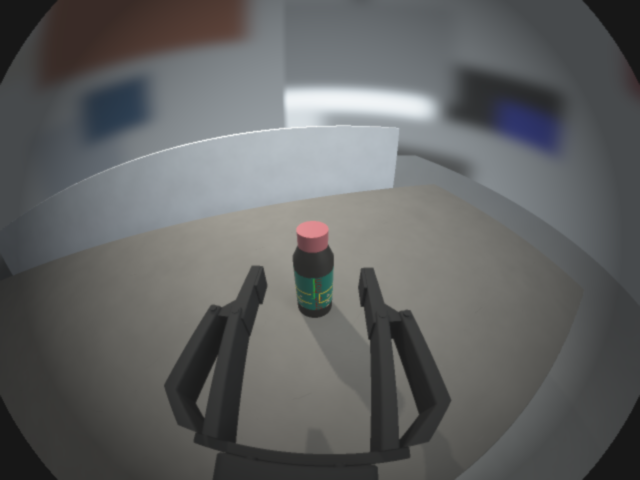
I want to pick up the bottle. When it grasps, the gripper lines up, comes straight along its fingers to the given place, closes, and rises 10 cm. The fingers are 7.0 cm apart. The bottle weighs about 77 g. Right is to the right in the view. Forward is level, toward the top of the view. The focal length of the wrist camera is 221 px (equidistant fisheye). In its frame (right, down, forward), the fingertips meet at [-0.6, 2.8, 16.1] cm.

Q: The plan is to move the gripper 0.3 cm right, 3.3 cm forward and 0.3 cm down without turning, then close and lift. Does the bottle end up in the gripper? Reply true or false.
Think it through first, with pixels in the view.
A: Open fingertips: [277, 252] and [357, 252]
Their height above the table: 8.5 cm
Way in: clear.
The fingers overlap it by 0.5 cm from their tips.
They meet a corner or a slope.
That's too steep for friction to hold.
Answer: false

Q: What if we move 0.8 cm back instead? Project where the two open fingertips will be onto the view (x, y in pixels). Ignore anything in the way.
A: [263, 283] and [360, 285]

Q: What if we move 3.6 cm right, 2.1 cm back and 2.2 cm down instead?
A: [313, 317] and [404, 315]

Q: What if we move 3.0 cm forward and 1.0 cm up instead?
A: [270, 242] and [355, 243]

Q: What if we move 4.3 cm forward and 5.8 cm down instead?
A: [282, 287] and [347, 288]
